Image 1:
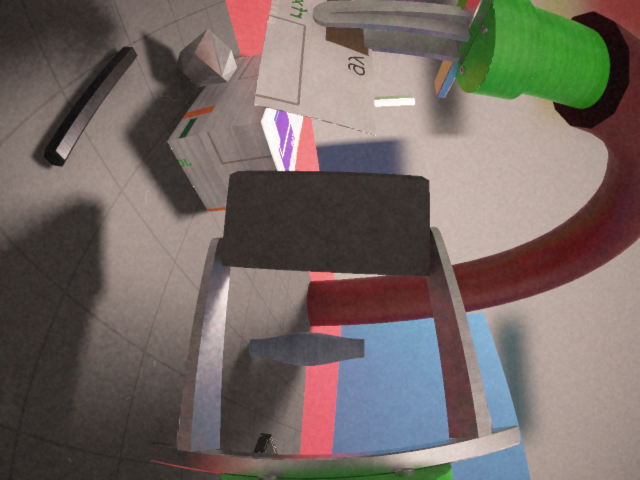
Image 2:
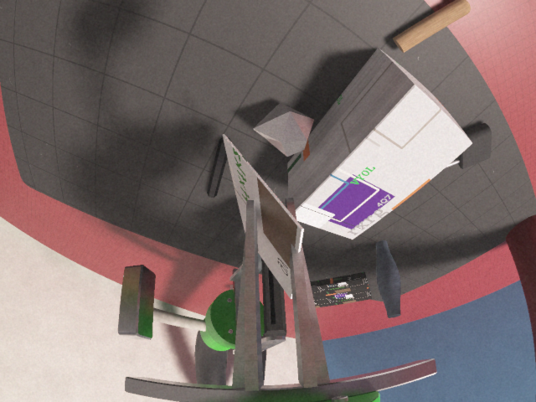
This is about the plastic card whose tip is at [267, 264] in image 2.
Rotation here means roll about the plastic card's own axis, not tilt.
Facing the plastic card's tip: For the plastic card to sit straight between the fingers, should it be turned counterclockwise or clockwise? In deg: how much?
counterclockwise, 30 deg
